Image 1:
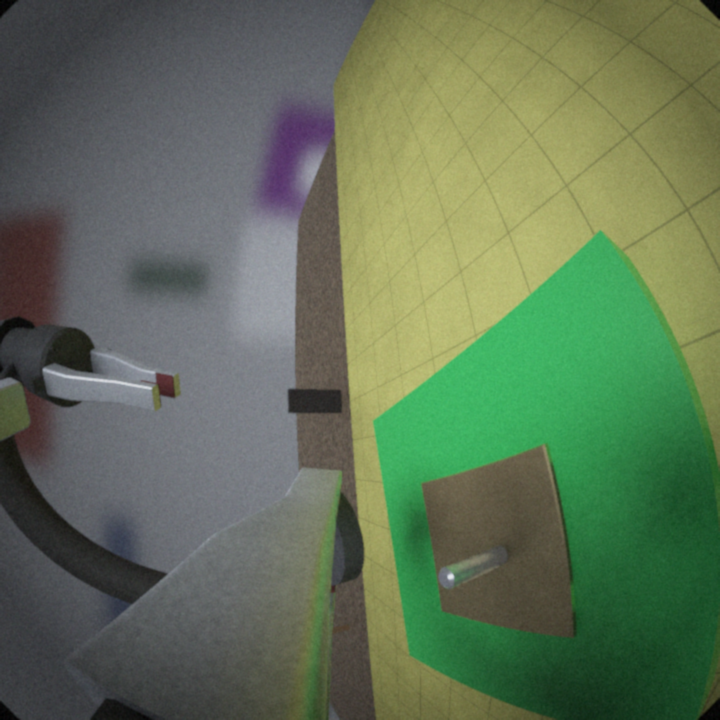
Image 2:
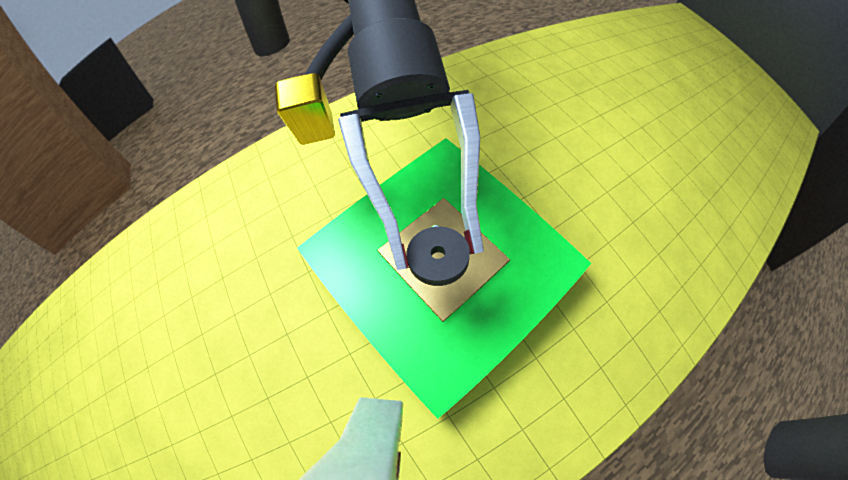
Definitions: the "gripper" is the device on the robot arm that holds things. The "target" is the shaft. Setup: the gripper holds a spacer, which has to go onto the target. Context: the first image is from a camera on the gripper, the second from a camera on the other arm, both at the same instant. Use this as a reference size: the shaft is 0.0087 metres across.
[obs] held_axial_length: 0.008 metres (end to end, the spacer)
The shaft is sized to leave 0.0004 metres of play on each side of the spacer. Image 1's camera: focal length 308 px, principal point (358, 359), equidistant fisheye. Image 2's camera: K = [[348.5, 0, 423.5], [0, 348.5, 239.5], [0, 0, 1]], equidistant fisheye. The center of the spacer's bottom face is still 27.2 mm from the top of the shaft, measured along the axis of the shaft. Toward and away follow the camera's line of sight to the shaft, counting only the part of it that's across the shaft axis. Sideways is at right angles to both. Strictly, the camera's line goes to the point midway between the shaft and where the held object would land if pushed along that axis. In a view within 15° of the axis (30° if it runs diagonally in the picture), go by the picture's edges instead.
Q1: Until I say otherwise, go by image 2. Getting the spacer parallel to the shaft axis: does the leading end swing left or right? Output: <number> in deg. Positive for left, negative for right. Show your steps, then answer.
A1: Leading end at (438, 258)
10 mm back along its center line: (437, 250)
If it were straight, that would be at (438, 252)
The difference has a component of 0.5 px left
At about 1.6 px/mm, that's 0.5 / 1.6 = 0.3 mm
Its tail end leans asin(0.3 / 10) = 2° that way, so its leading end points right
Final answer: 2

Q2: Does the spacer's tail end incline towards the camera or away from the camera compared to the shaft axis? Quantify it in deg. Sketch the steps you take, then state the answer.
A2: If it were straight, the spacer would be seen about 22° from end-on
It's seen about 31° from end-on
Its tail end leans 31 - 22 = 9° away from the camera, so its leading end points towards the camera
Final answer: 9° away

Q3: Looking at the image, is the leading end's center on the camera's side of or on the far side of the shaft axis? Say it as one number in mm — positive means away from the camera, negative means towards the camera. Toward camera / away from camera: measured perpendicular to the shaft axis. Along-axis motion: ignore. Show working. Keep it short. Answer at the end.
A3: Image 2: leading end at (438, 258), shaft at (436, 229)
Image 1: leading end at (337, 533), shaft at (443, 579)
Let g be the gap along the axis, d the offset away from image 2's camera, and s the offset to the right in image 2
s ≈ 1.5 mm
In image 2 it looks -19.2 mm out along the axis: 0.46 g + 0.89 d - 0.01 s = -19.2
In image 1 it looks 32.8 mm out along the axis: 0.84 g - 0.26 d + 0.48 s = 32.8
Solving: g = 27.2 mm, d = -35.6 mm
Final answer: -35.6

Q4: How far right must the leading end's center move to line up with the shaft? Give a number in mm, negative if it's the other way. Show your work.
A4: Leading end at (438, 258), shaft at (436, 229)
Gap along the axis ≈ 27.2 mm
Pushed straight on, it lands at (438, 273)
Its miss has a component of 2.0 px right
Scale that way ≈ 1.35 px/mm
Offset = 2.0 / 1.35 = 1.5 mm
Final answer: -1.5
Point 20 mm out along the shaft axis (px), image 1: (394, 595)
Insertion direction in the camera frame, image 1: [0.92, 0.05, 0.39]
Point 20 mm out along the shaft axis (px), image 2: (435, 216)
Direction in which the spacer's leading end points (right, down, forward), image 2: [0.07, 0.55, 0.83]
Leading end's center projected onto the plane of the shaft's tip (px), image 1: (397, 523)

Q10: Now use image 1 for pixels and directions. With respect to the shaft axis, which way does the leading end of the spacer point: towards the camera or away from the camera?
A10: Away
